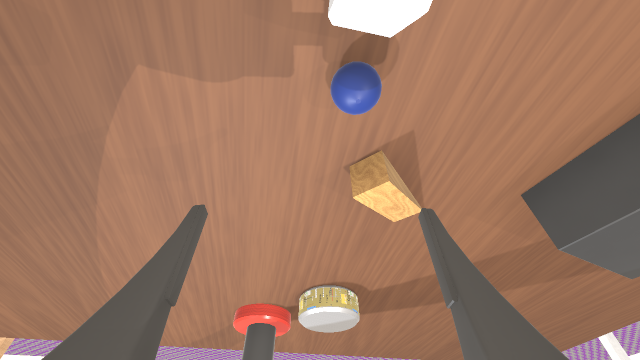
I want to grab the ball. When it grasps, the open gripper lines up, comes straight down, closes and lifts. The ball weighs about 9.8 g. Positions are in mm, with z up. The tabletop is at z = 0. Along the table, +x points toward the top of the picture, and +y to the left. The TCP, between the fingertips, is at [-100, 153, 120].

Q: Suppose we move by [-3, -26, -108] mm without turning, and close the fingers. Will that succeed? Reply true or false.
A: true
